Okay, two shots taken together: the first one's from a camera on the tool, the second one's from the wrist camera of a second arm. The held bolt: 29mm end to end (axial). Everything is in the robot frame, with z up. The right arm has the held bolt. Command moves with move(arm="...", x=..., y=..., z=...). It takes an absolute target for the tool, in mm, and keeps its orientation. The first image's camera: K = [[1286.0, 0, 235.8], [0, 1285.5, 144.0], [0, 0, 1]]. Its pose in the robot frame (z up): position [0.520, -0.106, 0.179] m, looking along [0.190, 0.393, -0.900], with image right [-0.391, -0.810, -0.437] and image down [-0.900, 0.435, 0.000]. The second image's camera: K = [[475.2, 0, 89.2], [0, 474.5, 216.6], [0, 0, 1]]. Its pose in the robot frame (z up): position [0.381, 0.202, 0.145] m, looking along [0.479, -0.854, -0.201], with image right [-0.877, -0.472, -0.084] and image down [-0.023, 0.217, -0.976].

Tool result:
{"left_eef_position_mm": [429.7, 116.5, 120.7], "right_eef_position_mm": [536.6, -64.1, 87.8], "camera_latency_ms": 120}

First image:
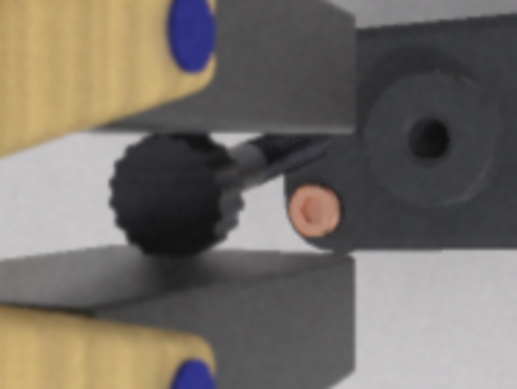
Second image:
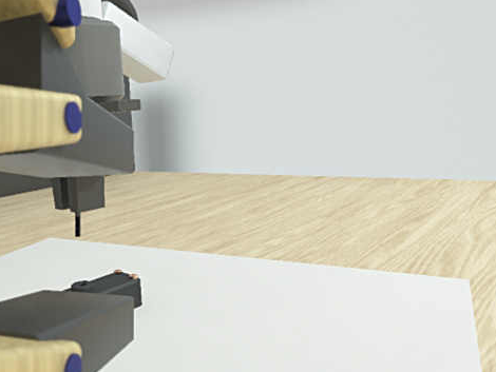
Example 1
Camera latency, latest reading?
120 ms
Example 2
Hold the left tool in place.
move(arm="left", x=429.7, y=116.5, z=120.7)
